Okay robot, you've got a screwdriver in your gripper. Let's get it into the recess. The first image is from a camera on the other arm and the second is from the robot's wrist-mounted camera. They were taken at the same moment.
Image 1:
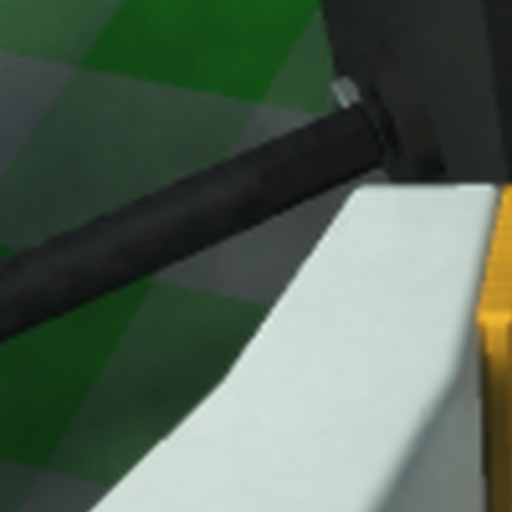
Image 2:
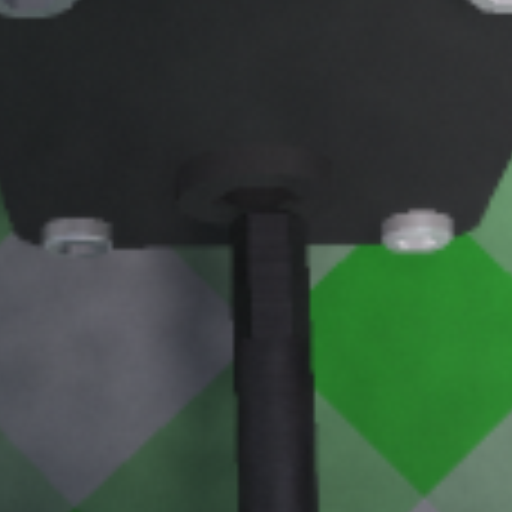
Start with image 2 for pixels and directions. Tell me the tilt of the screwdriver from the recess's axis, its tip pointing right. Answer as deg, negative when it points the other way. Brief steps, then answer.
Tip at (268, 218)
20 mm back along its center line: (277, 476)
If it were straight, that would be at (277, 476)
The difference has a component of 0.0 px left
At about 13.77 px/mm, that's 0.0 / 13.77 = 0.0 mm
Its rear end leans asin(0.0 / 20) = 0° that way
Answer: 0
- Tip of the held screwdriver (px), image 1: (371, 133)
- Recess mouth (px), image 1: (384, 122)
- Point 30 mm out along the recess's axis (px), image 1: (28, 283)
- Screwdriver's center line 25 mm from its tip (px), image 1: (75, 267)
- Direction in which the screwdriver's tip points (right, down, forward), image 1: [0.86, -0.37, 0.36]
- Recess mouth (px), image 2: (257, 201)
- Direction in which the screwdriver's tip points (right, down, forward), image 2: [-0.05, -0.96, 0.29]
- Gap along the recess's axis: 1.5 mm
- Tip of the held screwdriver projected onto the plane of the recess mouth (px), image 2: (267, 200)
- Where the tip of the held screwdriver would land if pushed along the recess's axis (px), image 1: (388, 126)
